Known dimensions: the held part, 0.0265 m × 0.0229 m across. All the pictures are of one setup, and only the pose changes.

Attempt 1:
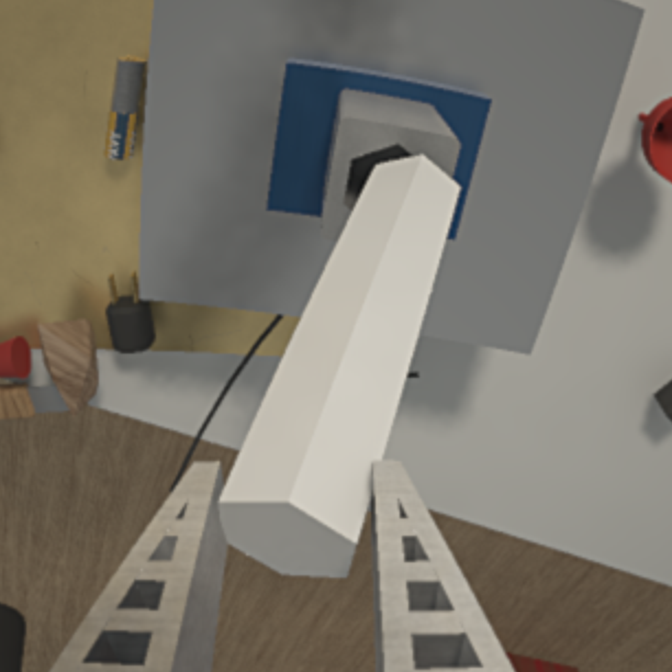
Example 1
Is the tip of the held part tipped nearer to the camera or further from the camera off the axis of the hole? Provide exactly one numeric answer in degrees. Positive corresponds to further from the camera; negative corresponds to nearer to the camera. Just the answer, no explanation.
-9
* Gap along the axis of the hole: 5.1 mm

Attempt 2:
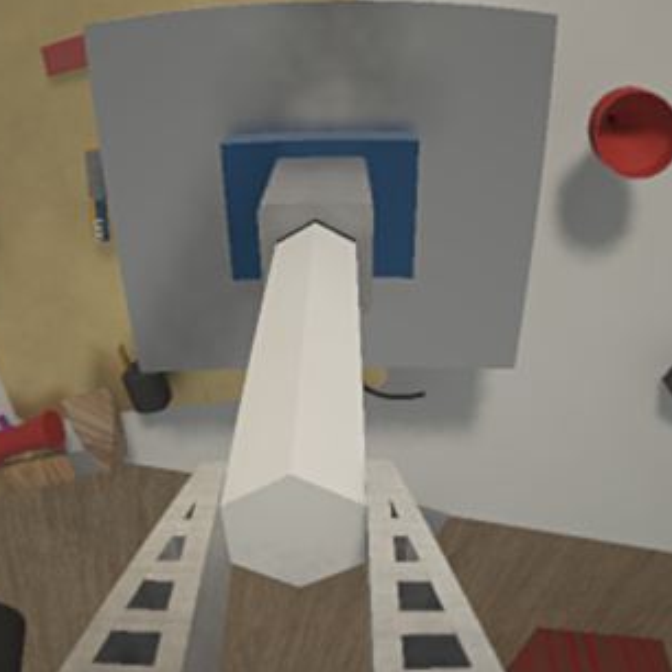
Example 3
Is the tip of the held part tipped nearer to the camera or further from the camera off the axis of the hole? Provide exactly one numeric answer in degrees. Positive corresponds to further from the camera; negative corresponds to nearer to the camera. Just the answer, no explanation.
0
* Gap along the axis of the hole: 2.9 mm

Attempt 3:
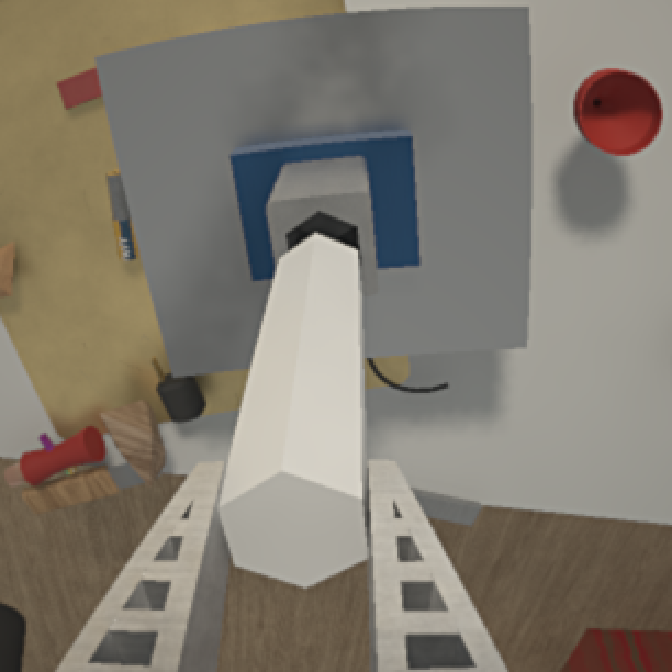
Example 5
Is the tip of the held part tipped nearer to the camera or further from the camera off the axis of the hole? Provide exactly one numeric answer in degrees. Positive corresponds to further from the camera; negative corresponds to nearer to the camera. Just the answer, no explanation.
0
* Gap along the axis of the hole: 22.2 mm

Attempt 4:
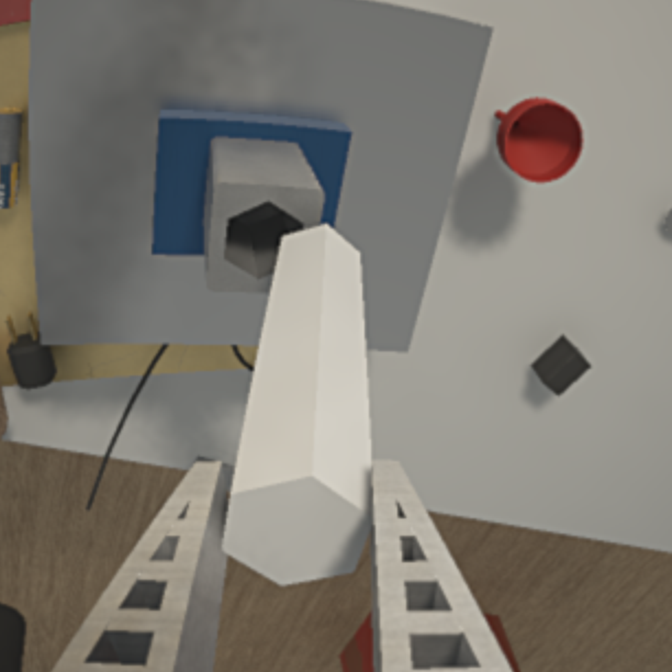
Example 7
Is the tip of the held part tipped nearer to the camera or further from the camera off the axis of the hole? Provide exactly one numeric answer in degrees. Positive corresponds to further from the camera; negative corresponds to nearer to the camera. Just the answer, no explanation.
5
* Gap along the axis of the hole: 13.6 mm

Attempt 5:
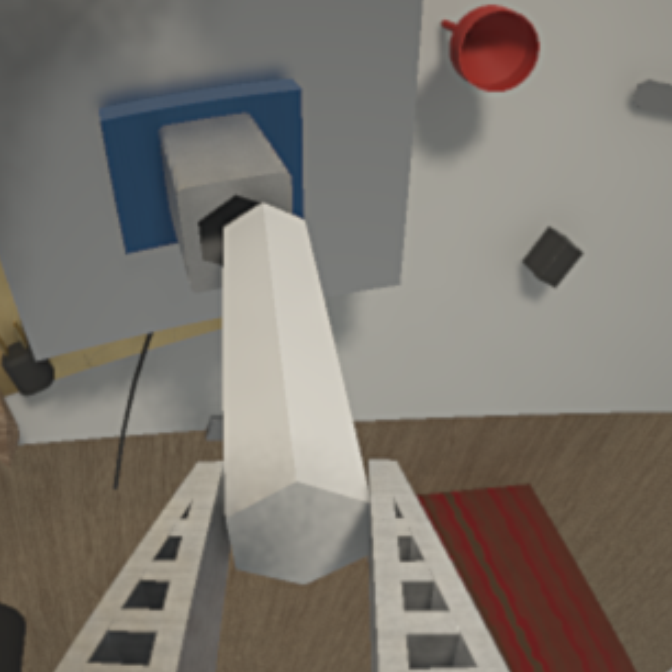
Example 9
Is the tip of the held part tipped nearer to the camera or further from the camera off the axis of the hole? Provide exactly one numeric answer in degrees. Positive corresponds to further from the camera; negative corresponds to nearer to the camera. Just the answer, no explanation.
8
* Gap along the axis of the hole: 8.8 mm

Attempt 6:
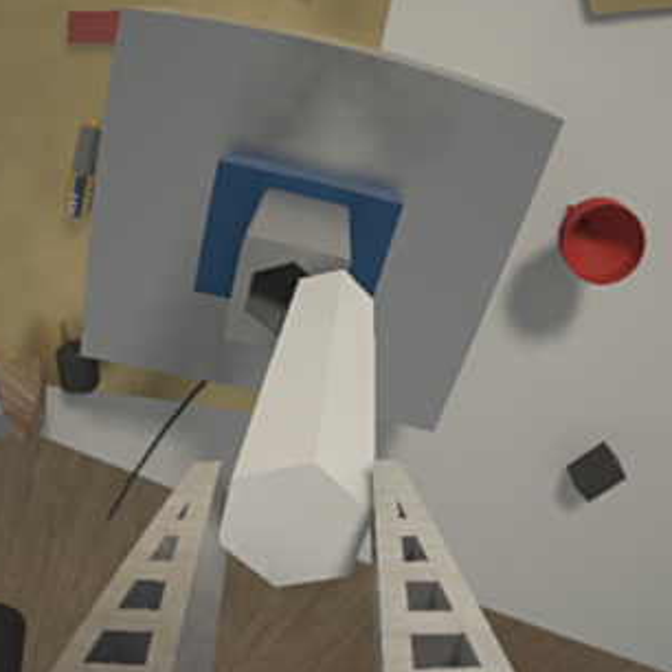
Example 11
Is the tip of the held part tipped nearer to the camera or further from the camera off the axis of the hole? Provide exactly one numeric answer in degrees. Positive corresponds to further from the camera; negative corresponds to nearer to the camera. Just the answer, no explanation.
6
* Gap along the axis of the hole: 6.5 mm

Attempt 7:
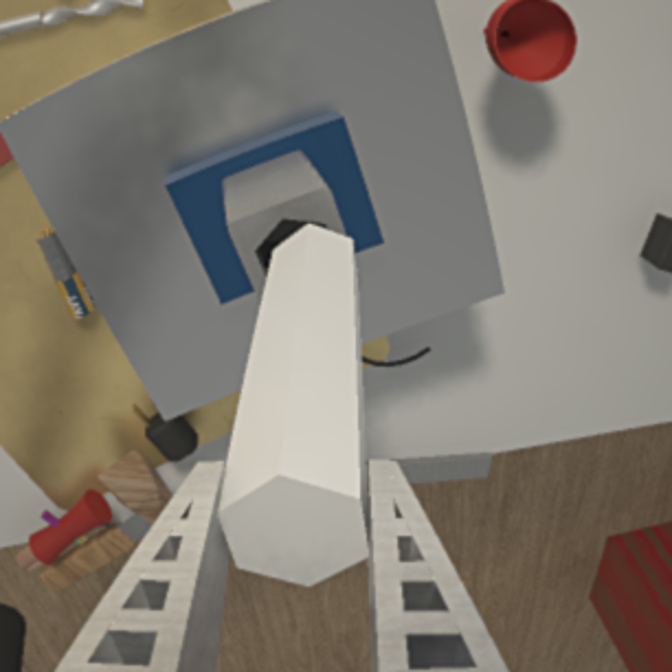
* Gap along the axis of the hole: 13.7 mm

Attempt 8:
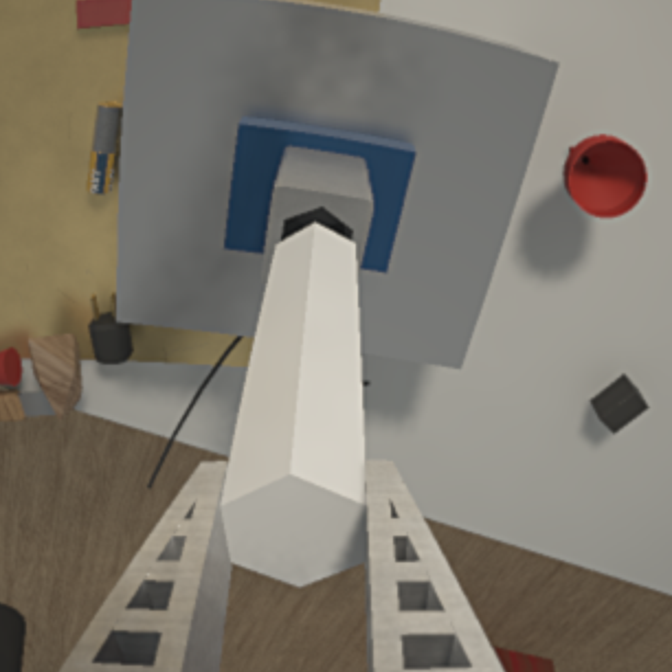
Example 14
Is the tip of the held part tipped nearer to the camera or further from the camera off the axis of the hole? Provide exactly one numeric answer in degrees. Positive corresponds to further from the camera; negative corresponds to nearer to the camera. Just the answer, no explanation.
1
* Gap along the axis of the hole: 29.2 mm
